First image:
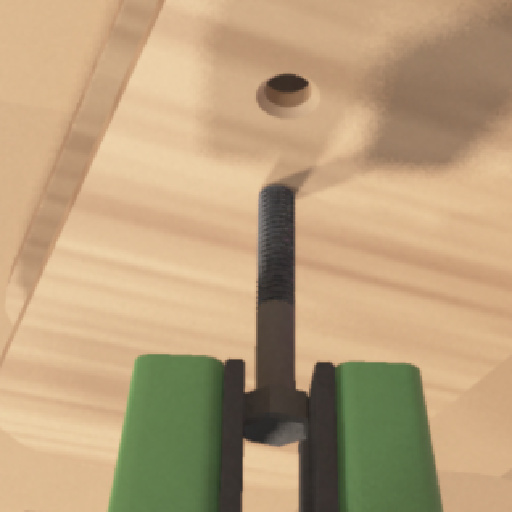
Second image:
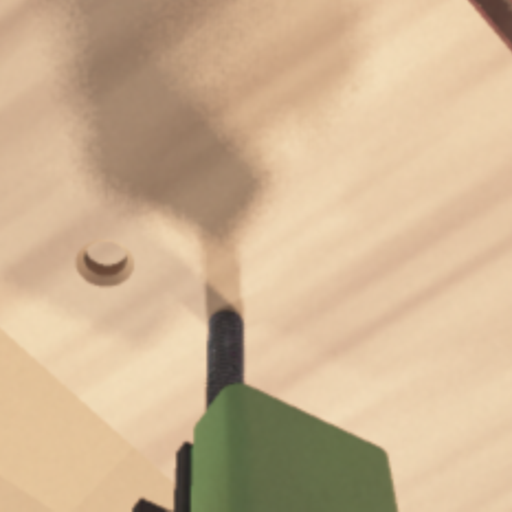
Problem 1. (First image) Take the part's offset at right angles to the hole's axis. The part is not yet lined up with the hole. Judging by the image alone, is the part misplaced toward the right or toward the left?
Toward the left

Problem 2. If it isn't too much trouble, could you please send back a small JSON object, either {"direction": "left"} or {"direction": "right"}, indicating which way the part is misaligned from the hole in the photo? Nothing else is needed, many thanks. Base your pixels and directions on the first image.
{"direction": "left"}

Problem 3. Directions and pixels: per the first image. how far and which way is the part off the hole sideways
1 mm left

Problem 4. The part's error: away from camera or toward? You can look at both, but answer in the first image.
Away from the camera.

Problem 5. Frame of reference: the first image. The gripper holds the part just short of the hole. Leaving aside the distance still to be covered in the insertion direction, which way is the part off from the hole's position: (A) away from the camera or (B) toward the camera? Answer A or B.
A
